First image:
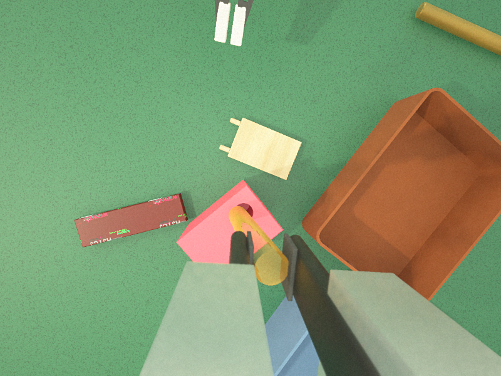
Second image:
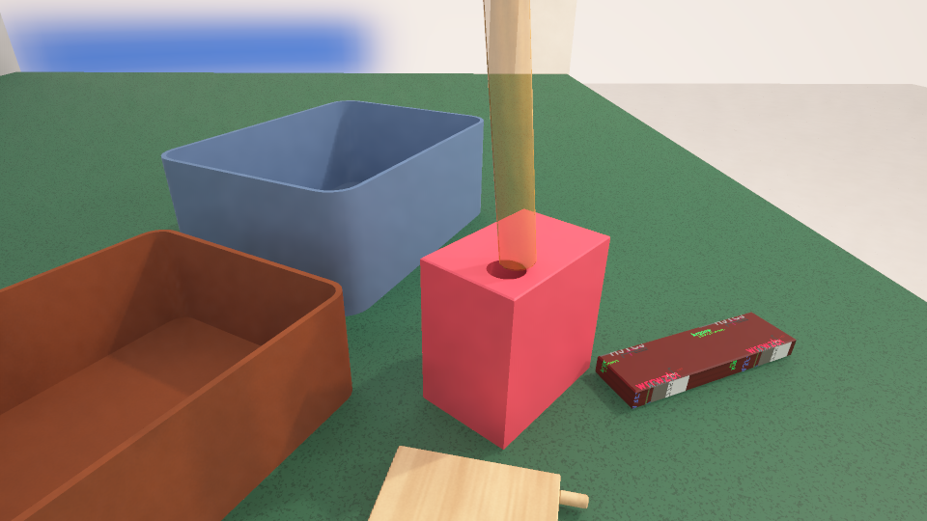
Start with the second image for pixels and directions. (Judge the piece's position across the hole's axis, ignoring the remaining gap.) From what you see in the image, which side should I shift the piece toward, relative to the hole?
The left
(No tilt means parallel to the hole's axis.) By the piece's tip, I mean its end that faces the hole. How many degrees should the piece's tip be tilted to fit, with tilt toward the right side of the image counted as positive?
-6°
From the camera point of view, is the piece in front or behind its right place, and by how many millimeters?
Behind, 2.4 mm
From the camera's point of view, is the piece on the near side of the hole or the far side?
The far side.
